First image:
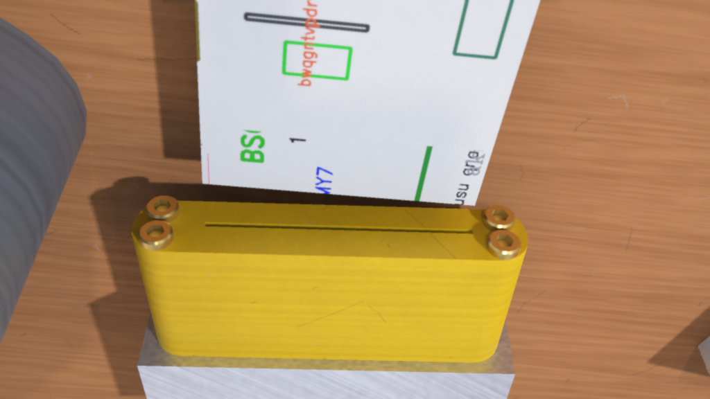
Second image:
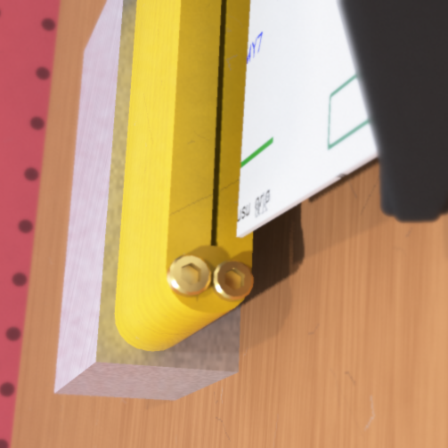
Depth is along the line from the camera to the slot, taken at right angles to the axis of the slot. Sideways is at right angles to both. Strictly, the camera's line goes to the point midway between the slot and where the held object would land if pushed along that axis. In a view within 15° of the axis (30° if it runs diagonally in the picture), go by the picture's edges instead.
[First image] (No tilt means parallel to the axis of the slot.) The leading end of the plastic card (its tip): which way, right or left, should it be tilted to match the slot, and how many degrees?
Right, 4°

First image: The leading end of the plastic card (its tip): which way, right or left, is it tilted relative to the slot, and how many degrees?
Left, 4°

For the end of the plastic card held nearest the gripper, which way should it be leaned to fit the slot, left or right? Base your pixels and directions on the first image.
left

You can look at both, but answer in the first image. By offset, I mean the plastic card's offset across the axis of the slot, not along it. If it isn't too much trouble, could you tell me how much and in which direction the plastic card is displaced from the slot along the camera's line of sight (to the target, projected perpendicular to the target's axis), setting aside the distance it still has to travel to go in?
2.3 mm away from the camera
